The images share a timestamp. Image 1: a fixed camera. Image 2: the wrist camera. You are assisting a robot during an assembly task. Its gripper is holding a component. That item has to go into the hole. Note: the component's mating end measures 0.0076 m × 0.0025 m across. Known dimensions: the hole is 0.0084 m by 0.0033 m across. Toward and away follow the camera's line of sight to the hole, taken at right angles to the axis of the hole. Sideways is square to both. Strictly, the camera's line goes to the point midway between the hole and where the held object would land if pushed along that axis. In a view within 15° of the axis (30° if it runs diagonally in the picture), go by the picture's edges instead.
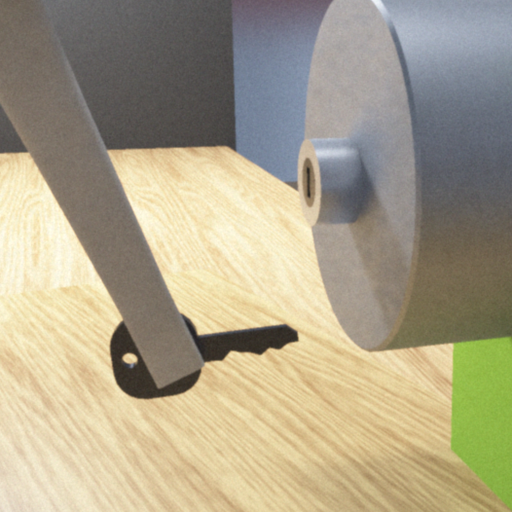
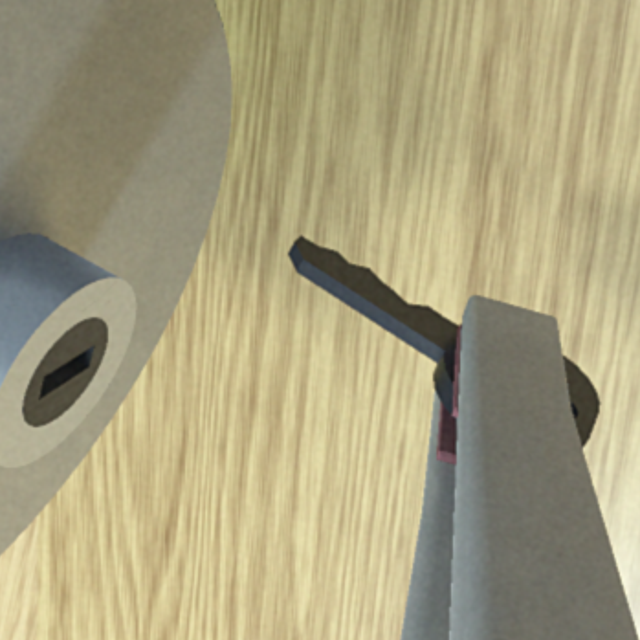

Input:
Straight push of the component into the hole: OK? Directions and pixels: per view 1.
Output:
No. Swing the component's rear end 2.4° toward the top of the picture and 10.3° nearer to the camera, pivoting on its tip. Move the component 41.9 mm toward the top of the picture and 8.6 mm nearer to the camera. Then push it straight in.
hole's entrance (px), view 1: (308, 182)
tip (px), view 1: (298, 336)
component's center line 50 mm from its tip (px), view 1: (113, 360)
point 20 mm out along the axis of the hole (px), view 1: (235, 186)
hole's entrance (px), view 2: (67, 371)
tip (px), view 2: (294, 244)
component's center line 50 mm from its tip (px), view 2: (586, 433)
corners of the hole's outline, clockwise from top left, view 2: (43, 376), (94, 344), (89, 367), (38, 400)
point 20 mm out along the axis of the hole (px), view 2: (211, 456)
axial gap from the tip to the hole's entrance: 4.0 mm
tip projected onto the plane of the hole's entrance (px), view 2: (271, 232)
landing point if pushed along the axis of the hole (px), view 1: (312, 334)
